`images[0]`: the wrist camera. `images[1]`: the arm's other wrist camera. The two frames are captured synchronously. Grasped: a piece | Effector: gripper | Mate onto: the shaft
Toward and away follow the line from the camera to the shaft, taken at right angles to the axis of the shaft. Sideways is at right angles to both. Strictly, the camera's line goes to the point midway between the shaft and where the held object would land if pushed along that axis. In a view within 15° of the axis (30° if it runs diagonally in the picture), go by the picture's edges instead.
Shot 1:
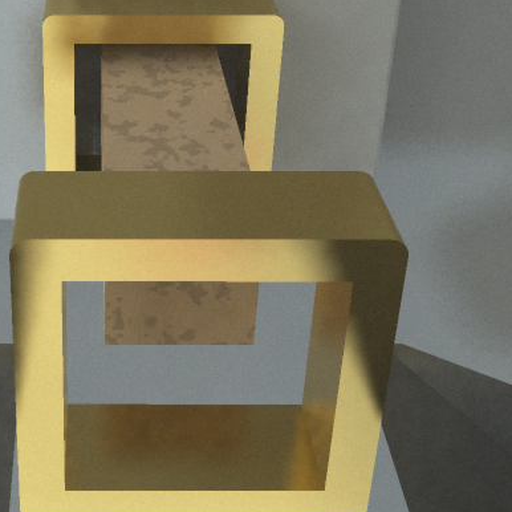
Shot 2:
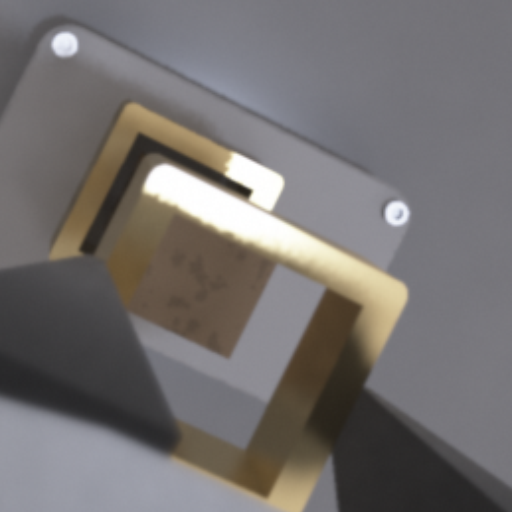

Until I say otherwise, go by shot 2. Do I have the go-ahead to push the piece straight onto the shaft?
Yes. It's lined up and straight, so slide it straight on.

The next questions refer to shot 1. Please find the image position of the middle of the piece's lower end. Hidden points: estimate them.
(189, 311)

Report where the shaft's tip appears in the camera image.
(182, 284)

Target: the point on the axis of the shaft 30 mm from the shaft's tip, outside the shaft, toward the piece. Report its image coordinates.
(208, 483)

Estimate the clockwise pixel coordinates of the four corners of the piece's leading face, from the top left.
(18, 169), (376, 169), (338, 434), (27, 434)

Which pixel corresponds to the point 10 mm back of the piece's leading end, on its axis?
(198, 374)

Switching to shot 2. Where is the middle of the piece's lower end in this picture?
(204, 323)

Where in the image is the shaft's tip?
(203, 279)

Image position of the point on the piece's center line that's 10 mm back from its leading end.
(217, 350)

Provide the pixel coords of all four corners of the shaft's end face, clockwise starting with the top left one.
(177, 198), (283, 251), (229, 359), (121, 308)

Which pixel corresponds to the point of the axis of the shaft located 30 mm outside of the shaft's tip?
(249, 355)

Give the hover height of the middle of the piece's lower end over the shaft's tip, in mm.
9.6 mm

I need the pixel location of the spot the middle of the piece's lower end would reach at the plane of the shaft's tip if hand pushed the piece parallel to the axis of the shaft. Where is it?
(192, 301)

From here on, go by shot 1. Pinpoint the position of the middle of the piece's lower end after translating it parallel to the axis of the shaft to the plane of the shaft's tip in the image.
(182, 259)

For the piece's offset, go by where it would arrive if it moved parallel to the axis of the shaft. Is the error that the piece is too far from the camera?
No
